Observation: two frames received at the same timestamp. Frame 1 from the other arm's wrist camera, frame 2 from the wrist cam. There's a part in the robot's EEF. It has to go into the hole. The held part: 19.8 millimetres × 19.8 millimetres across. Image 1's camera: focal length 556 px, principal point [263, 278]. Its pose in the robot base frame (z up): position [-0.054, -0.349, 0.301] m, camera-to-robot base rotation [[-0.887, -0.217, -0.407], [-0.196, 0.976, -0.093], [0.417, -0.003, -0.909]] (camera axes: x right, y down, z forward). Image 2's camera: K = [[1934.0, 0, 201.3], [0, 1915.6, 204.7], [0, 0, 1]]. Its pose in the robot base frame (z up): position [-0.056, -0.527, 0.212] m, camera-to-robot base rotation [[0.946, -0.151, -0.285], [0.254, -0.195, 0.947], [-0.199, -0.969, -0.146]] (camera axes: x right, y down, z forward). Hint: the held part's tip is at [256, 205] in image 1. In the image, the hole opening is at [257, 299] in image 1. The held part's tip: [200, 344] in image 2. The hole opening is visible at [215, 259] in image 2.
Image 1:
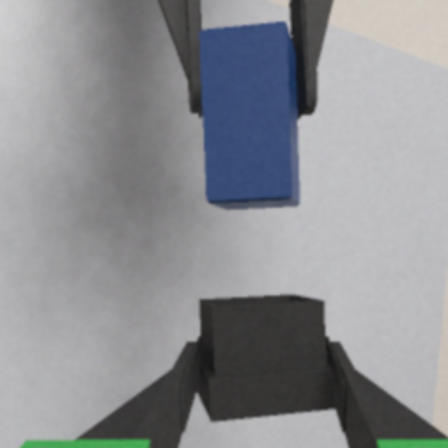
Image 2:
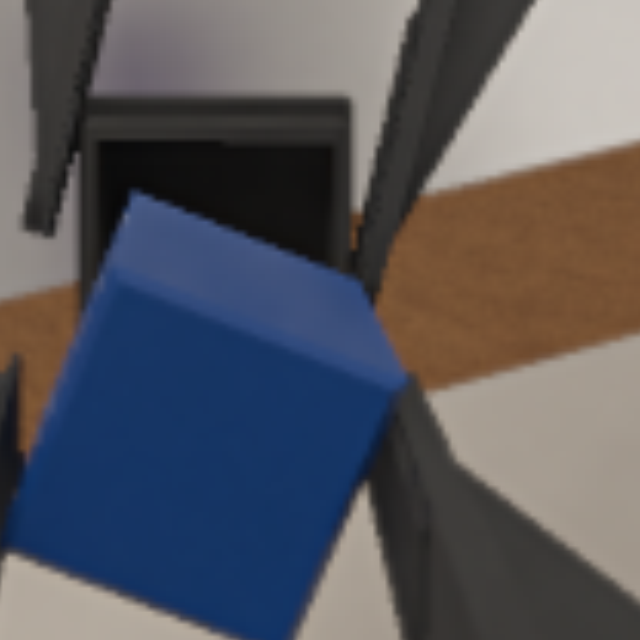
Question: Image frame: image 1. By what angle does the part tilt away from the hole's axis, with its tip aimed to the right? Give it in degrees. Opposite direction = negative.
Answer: 0
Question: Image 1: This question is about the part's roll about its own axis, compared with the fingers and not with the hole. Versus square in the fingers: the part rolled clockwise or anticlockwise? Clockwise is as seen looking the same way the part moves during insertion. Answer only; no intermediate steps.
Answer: Clockwise
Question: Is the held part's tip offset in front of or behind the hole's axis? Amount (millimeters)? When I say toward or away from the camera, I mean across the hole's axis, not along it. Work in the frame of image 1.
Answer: Behind, 4 mm
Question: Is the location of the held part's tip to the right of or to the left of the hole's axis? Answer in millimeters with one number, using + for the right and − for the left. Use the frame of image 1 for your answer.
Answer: 1
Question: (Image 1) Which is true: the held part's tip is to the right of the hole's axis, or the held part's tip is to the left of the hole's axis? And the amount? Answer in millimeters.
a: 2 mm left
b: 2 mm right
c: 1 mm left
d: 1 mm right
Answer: d
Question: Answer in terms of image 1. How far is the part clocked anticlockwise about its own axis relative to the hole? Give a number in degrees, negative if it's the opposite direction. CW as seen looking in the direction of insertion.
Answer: -22
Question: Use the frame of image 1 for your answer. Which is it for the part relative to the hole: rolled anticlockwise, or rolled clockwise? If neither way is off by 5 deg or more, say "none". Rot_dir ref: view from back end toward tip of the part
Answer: Clockwise
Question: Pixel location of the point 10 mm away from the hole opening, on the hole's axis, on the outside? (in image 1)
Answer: [255, 257]
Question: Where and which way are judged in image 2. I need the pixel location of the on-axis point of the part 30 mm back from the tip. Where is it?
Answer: [200, 432]
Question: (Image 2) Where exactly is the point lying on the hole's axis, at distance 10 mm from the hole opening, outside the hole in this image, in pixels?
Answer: [216, 276]
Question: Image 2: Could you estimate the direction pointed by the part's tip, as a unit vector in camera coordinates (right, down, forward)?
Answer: [0.00, -0.13, 0.99]
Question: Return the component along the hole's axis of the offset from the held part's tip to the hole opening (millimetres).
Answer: 22 mm
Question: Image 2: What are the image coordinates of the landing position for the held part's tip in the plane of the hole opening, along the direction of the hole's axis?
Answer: [200, 297]
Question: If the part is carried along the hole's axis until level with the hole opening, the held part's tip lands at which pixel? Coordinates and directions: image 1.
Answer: [259, 298]
